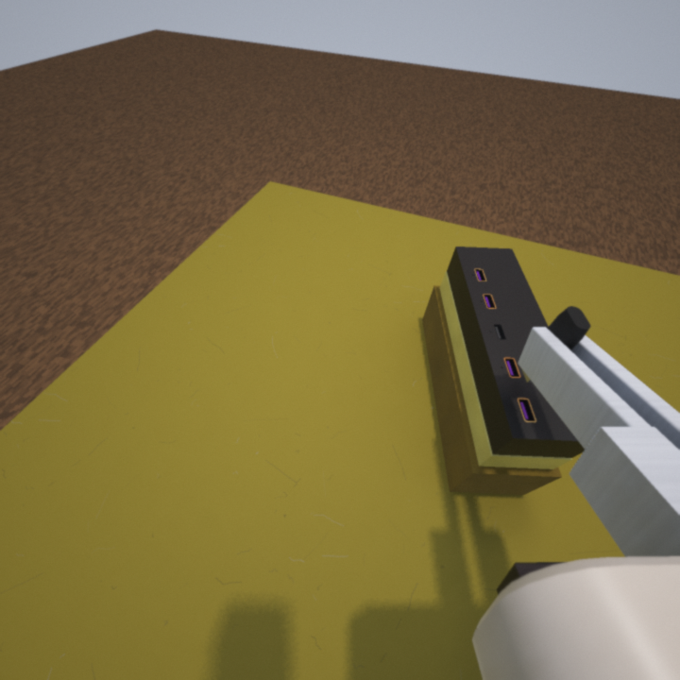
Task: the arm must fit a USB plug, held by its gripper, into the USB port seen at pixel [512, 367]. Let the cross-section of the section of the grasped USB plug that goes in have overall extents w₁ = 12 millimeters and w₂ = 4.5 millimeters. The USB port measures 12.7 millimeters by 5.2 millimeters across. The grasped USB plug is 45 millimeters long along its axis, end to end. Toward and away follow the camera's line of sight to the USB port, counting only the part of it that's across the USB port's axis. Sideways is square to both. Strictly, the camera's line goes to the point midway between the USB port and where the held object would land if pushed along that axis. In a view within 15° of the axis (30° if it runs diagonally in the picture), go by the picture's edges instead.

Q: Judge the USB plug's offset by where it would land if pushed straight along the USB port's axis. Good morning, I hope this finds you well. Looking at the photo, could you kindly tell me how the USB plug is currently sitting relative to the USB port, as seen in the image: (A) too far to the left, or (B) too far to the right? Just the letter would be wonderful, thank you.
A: B
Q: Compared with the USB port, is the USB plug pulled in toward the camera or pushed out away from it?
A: Pulled in
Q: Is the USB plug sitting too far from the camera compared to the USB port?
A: No
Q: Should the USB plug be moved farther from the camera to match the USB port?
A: Yes
